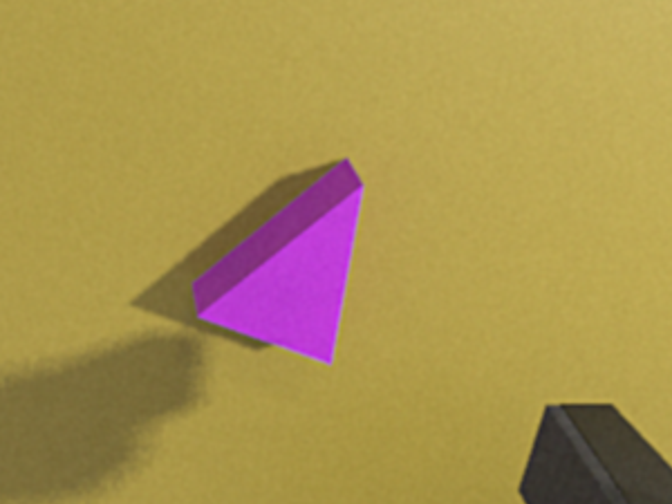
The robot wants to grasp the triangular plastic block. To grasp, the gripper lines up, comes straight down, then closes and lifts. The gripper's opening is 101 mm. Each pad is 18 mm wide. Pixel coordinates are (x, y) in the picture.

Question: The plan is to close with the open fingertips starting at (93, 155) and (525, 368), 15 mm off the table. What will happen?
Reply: A finger catches its edge, and pushes it aside.
